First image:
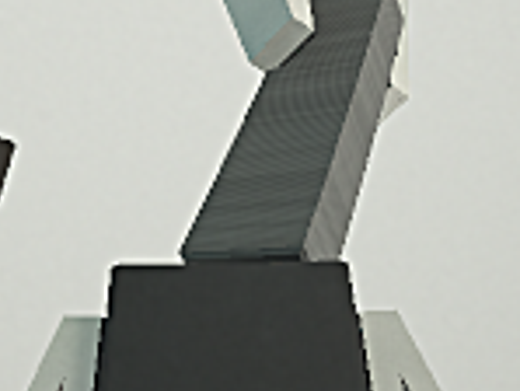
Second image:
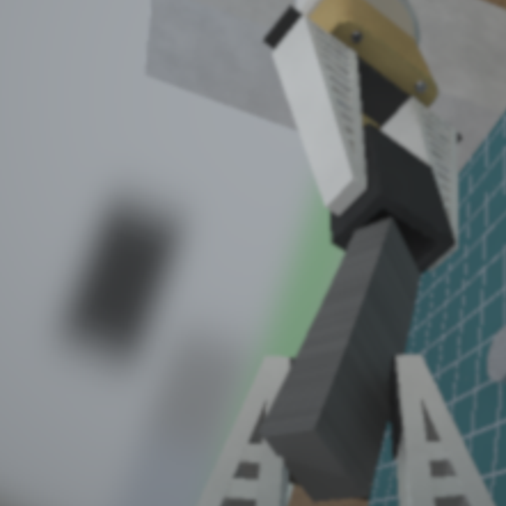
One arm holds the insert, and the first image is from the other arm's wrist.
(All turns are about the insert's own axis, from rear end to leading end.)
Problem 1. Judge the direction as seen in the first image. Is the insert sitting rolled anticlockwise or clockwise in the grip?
clockwise

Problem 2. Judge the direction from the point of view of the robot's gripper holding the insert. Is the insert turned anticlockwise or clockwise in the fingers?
anticlockwise
